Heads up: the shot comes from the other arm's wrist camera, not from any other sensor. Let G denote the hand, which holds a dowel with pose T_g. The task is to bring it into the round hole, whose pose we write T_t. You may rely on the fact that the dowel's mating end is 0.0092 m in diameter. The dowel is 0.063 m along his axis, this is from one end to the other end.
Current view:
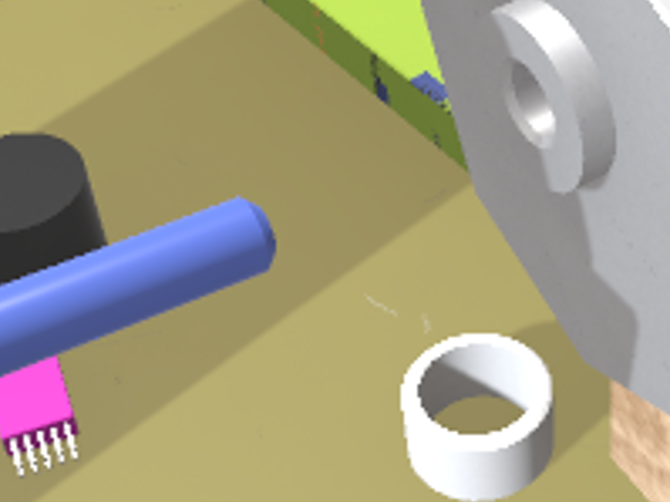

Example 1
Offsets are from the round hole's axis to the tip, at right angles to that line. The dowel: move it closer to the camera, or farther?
Closer
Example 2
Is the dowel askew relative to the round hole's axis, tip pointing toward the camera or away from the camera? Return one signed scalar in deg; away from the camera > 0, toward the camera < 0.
1
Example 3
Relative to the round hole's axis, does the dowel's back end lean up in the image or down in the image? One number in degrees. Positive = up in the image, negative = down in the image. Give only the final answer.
4
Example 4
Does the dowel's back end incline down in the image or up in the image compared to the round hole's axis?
up
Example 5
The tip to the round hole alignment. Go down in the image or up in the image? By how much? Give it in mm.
up, 0.5 mm
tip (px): [264, 229]
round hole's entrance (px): [527, 103]
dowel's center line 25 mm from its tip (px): [56, 310]
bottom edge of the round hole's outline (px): [544, 140]
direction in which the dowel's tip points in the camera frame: [0.83, -0.35, 0.43]
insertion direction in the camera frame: [0.82, -0.41, 0.41]
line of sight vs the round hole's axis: 67°
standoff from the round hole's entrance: 31.8 mm
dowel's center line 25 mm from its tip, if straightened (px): [61, 324]
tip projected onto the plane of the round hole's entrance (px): [495, 122]
